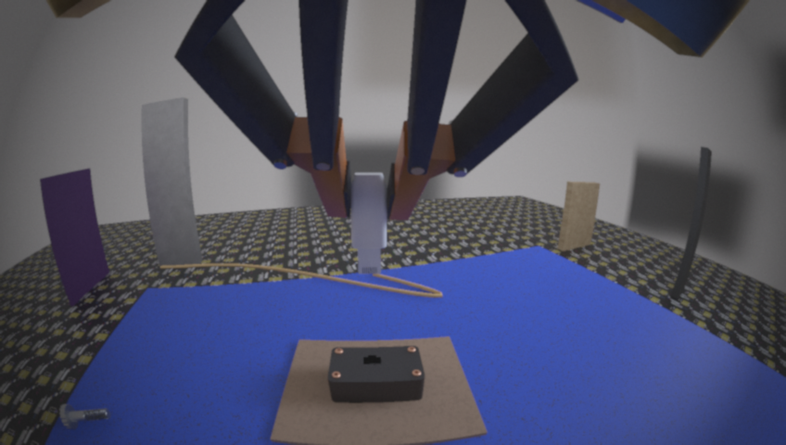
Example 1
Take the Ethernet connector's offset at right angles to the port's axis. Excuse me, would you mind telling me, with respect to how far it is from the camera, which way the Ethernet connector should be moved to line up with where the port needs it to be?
Farther from the camera
